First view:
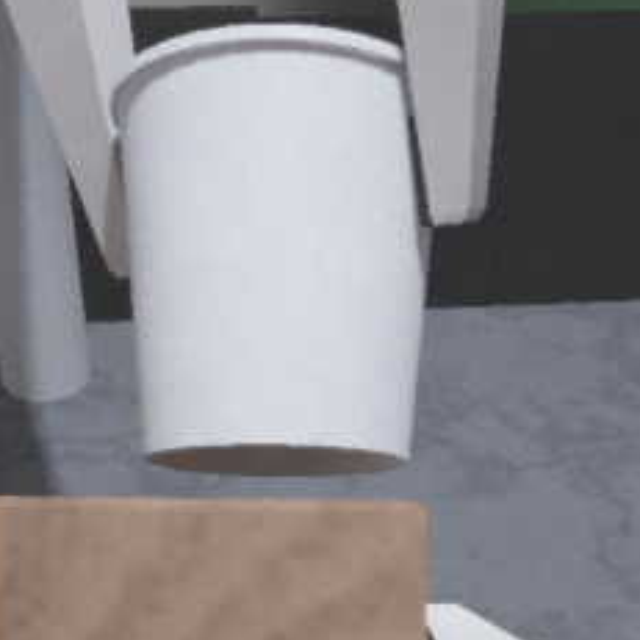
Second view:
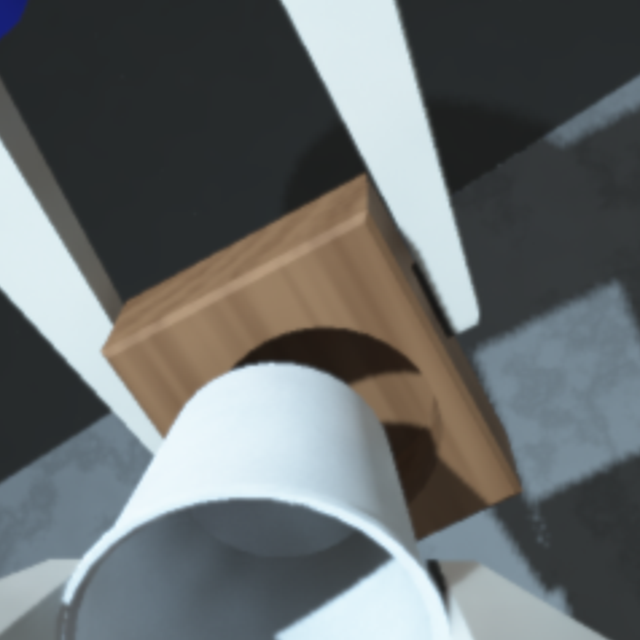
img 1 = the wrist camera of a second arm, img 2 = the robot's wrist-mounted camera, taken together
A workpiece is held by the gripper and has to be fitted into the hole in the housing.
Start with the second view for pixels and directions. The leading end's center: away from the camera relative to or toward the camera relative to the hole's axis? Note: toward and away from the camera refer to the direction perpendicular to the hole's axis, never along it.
Away

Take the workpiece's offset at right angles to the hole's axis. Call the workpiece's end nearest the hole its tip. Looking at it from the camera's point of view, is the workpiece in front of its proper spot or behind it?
behind
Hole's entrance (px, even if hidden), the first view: [223, 518]
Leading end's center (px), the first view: [276, 462]
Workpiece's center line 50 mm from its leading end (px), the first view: [280, 166]
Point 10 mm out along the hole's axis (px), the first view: [224, 457]
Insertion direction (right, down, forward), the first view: [-0.01, 0.99, -0.12]
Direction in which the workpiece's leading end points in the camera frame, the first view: [-0.01, 0.99, -0.12]
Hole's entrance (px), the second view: [326, 435]
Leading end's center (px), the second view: [280, 465]
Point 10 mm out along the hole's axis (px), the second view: [325, 459]
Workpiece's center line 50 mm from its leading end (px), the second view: [260, 620]
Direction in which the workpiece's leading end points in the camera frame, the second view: [-0.06, -0.46, 0.89]
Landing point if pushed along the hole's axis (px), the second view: [282, 444]
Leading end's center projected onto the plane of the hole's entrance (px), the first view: [275, 517]
